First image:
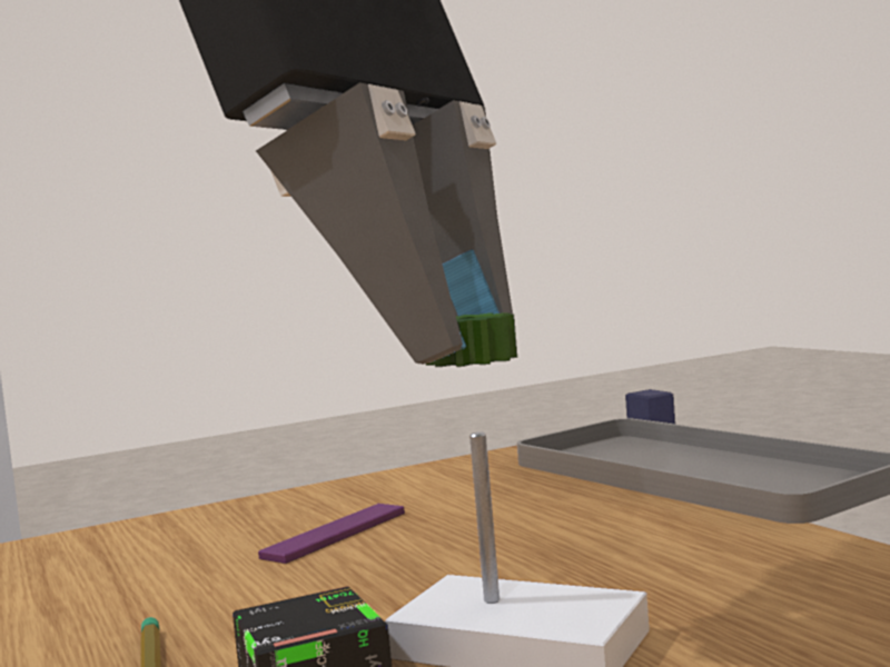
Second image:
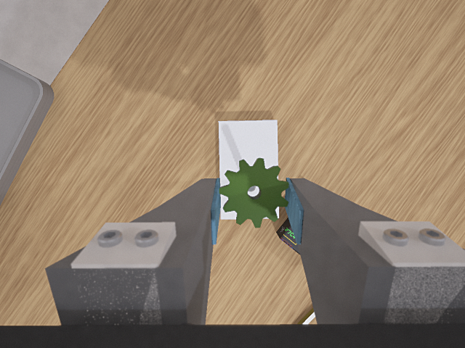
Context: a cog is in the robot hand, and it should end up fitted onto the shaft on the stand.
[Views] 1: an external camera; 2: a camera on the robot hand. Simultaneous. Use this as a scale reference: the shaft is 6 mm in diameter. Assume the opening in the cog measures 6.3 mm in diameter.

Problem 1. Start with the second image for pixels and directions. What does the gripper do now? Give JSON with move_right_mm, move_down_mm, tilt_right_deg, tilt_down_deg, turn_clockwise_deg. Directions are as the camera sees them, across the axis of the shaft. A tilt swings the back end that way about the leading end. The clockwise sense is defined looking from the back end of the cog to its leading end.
{"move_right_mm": 0.0, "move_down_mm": 0.0, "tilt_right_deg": 0, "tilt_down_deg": 0, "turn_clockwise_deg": 0}
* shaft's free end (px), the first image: [477, 433]
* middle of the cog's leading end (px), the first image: [471, 360]
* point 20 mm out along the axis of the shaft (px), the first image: [473, 378]
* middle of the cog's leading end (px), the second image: [252, 190]
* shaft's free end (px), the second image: [250, 187]
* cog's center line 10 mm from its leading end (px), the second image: [253, 191]
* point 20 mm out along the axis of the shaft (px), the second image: [252, 189]
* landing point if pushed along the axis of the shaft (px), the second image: [250, 187]
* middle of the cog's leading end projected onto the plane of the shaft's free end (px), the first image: [477, 433]
